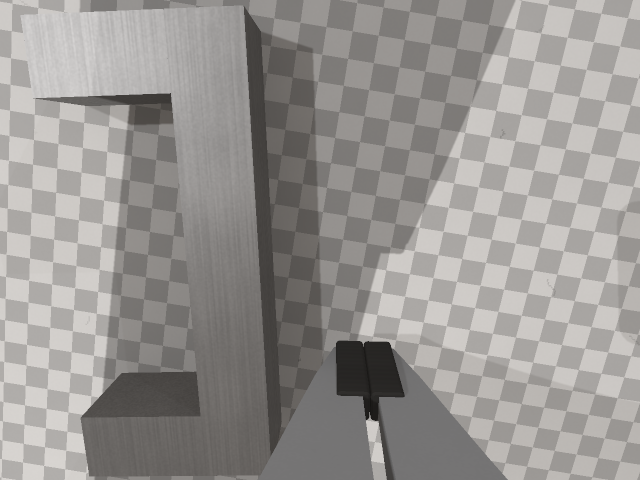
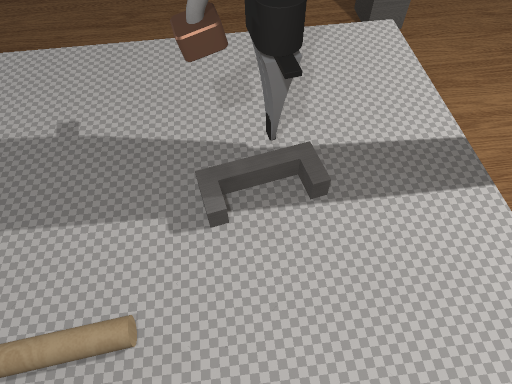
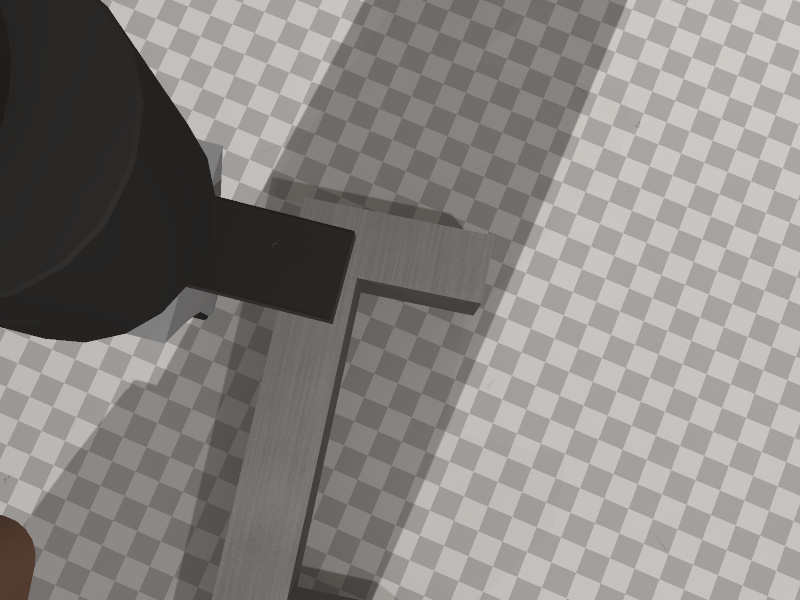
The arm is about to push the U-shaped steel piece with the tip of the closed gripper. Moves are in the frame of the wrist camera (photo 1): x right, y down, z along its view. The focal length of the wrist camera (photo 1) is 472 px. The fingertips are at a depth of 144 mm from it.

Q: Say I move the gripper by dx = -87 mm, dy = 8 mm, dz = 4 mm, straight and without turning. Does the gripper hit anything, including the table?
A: Yes.

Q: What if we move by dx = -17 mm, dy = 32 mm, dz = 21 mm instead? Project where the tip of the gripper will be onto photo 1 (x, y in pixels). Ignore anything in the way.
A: (307, 429)
